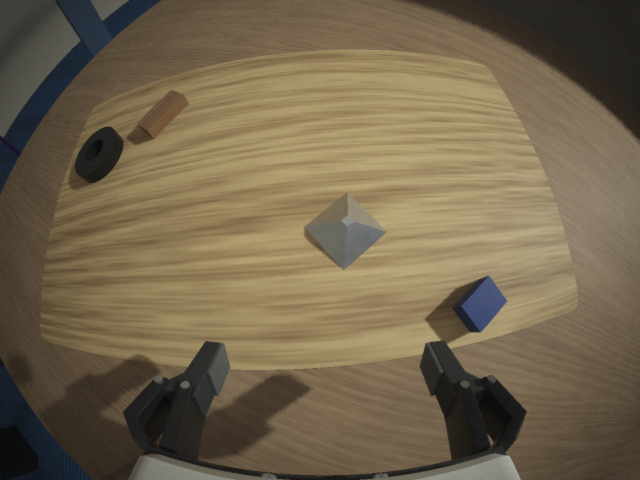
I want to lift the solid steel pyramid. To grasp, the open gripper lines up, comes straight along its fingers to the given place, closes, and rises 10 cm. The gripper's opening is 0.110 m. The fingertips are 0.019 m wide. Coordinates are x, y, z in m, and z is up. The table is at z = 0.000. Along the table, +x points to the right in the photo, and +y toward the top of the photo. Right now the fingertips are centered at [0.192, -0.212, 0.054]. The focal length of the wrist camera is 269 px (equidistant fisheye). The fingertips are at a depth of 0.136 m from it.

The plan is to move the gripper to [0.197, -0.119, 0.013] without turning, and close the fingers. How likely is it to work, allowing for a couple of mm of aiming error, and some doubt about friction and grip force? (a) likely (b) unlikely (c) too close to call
b

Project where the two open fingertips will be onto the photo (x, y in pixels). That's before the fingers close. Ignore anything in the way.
[260, 226] and [402, 225]

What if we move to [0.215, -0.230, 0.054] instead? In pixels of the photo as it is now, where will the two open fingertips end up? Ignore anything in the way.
[268, 390] and [458, 380]

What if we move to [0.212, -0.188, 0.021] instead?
[274, 318] and [432, 314]

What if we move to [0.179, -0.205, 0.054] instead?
[207, 342] and [400, 345]

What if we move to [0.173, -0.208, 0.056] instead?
[197, 346] and [392, 351]

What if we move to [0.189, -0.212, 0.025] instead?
[238, 350] and [404, 350]

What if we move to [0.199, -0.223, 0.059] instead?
[236, 378] and [437, 374]

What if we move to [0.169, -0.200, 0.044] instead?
[200, 332] and [380, 337]
